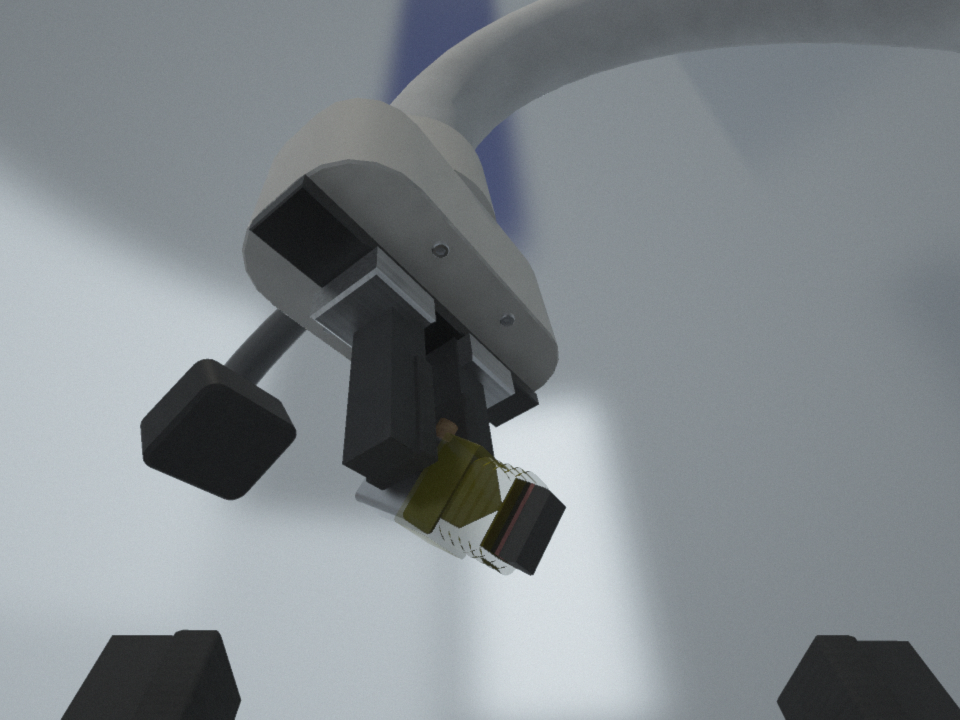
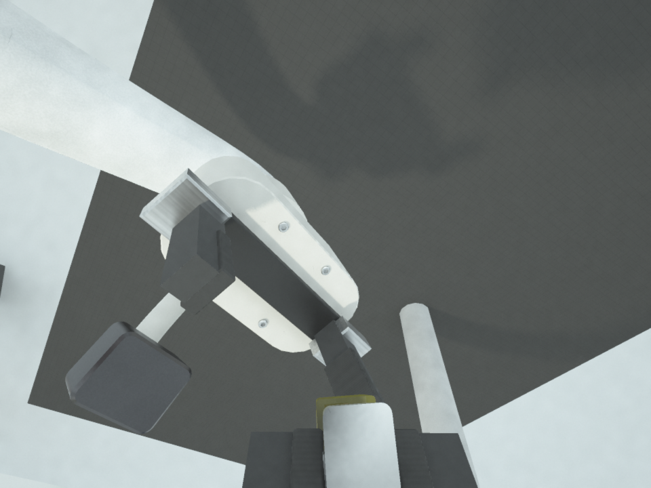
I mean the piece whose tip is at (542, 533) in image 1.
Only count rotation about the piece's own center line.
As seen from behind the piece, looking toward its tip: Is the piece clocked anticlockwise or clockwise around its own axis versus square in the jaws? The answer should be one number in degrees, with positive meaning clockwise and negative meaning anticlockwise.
-5

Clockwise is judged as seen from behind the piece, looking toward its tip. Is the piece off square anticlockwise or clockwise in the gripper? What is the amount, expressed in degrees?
anticlockwise, 5 degrees
